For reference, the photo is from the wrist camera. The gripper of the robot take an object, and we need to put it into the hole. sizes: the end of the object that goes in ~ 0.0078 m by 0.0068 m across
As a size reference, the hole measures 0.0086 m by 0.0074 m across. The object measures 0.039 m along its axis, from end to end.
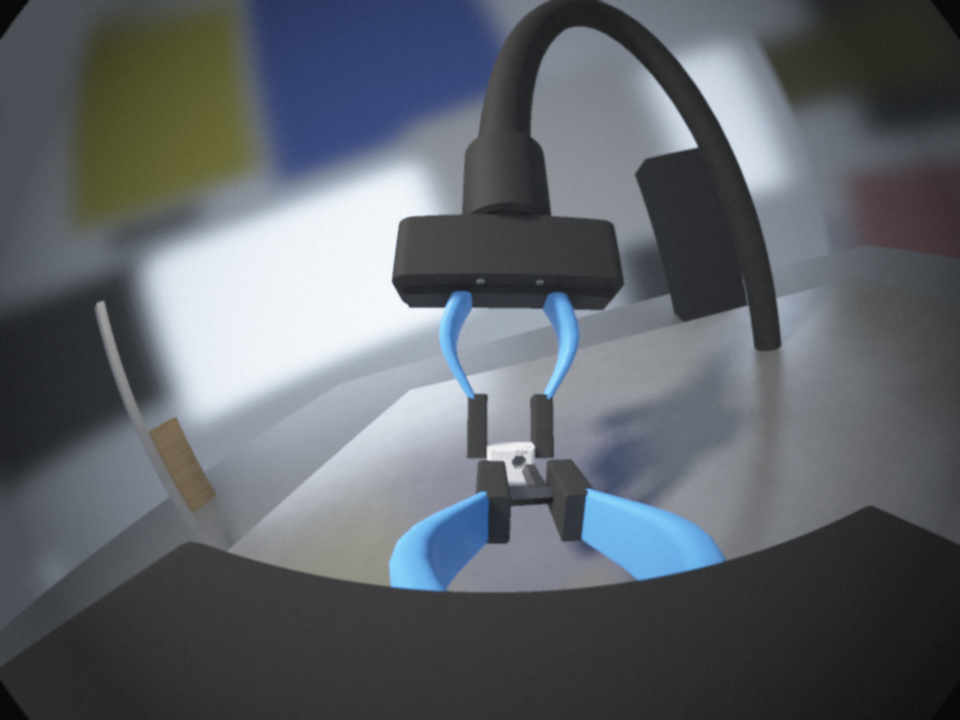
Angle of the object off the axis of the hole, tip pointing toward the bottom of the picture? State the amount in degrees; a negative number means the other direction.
-0.1
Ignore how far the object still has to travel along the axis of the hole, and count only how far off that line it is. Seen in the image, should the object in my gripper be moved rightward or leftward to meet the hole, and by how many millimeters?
Leftward, 3 mm
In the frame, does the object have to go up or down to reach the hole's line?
It has to go down in the frame.
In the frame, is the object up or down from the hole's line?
It's up from the line in the frame.
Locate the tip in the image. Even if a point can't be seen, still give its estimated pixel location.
(529, 470)
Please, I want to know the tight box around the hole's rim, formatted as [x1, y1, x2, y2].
[511, 455, 526, 469]
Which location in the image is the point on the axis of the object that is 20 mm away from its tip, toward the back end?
(535, 482)
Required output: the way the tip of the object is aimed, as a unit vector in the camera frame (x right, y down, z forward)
[0.02, 0.06, 1.00]
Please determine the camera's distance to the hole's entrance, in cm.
19.2 cm
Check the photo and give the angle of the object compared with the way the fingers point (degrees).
5.5
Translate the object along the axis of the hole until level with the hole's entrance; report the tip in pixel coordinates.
(524, 459)
